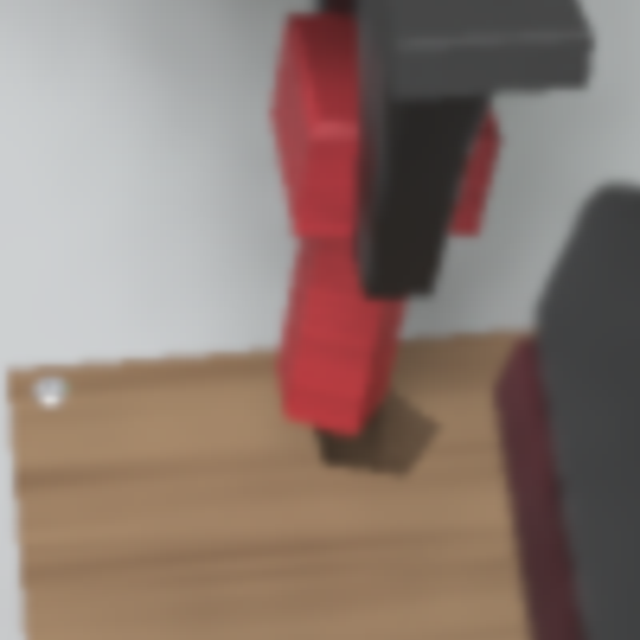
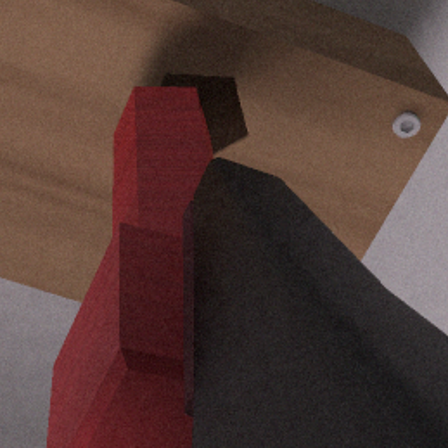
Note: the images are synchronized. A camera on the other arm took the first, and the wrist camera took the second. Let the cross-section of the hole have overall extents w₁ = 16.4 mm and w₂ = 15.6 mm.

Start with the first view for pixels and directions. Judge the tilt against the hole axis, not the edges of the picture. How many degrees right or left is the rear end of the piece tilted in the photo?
6.5° right.
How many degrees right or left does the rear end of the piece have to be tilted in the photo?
6.5° left.
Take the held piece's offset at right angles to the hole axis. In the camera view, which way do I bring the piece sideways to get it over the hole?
To the right
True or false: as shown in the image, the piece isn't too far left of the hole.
False
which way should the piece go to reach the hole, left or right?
right
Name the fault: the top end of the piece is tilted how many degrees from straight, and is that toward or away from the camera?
2.5 degrees toward the camera
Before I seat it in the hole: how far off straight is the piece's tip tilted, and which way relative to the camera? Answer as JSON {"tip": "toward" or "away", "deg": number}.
{"tip": "away", "deg": 2.5}
